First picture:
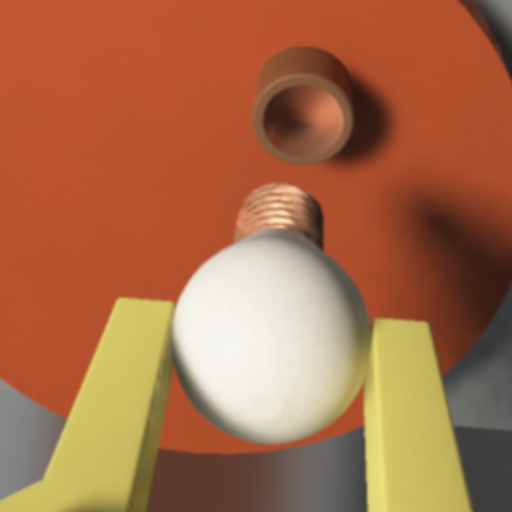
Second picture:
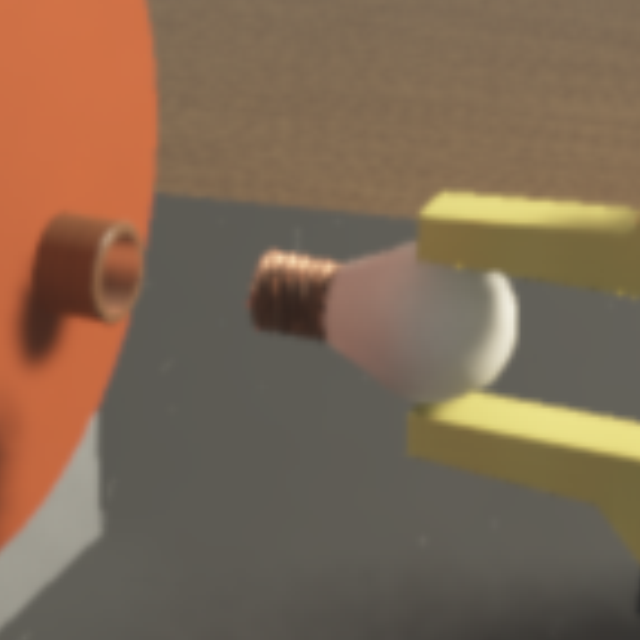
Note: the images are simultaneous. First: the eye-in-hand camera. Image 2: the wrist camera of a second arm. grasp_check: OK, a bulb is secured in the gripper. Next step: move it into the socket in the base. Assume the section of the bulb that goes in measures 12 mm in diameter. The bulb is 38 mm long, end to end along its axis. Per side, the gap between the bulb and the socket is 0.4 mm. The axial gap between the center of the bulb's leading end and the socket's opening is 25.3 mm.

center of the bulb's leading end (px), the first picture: (281, 218)
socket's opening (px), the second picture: (120, 273)
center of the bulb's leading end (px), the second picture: (264, 291)

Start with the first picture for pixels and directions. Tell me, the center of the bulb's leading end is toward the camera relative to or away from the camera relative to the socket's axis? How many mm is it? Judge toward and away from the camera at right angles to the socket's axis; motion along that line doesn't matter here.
away, 2.1 mm

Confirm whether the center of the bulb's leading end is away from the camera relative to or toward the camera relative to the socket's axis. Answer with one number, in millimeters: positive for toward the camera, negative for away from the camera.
-2.1
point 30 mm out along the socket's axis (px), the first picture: (297, 224)
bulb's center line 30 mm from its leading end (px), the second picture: (459, 326)
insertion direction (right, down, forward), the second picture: [-0.94, -0.17, 0.31]
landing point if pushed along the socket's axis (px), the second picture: (113, 264)
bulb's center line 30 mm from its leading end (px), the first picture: (269, 360)
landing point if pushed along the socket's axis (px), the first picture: (287, 132)

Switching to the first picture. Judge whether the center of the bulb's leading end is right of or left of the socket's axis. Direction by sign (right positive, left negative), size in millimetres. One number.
-2.3

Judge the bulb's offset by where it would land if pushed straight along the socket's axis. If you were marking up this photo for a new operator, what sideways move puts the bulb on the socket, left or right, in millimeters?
Right, 2.3 mm
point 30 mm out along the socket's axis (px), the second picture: (299, 305)
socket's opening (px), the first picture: (302, 121)
